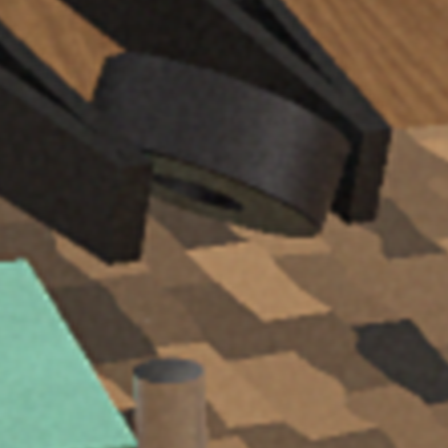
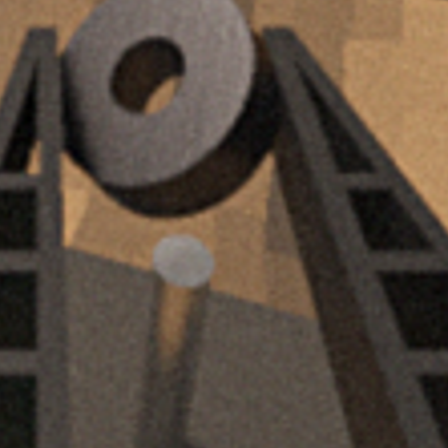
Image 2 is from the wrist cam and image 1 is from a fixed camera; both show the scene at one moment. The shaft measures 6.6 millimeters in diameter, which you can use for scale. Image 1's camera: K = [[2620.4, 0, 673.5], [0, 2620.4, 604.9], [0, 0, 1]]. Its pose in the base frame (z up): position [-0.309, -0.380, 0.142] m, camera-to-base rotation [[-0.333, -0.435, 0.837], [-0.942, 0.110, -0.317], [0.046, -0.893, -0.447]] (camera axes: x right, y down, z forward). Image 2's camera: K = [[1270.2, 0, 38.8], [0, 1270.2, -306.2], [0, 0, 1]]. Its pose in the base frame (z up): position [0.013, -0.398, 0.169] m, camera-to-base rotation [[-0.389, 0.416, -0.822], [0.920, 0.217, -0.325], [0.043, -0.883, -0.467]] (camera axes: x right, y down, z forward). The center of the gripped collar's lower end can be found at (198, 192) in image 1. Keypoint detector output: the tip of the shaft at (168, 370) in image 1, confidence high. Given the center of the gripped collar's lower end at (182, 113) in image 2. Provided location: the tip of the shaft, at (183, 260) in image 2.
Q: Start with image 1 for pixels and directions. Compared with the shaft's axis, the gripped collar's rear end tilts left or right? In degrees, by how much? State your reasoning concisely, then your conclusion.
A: Leading end at (198, 192)
10 mm back along its center line: (233, 87)
If it were straight, that would be at (194, 82)
The difference has a component of 39.3 px right
At about 11.51 px/mm, that's 39.3 / 11.51 = 3.4 mm
Its rear end leans asin(3.4 / 10) = 20° that way, so its leading end points left
So: right, 20°
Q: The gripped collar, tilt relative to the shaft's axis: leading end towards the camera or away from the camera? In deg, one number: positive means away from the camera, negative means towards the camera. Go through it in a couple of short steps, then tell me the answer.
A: If it were straight, the gripped collar would be seen about 72° from end-on
It's seen about 100° from end-on
Its rear end leans 100 - 72 = 28° away from the camera, so its leading end points towards the camera
So: -28
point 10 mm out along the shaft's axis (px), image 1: (164, 267)
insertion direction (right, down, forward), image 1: [-0.05, 0.89, 0.45]
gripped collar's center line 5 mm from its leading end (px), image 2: (161, 90)
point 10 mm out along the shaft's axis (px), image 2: (192, 196)
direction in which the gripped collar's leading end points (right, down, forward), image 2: [0.49, 0.66, 0.57]
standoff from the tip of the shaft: 17.8 mm
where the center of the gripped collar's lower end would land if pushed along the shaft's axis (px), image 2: (166, 230)
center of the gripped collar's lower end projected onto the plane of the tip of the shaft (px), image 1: (205, 379)
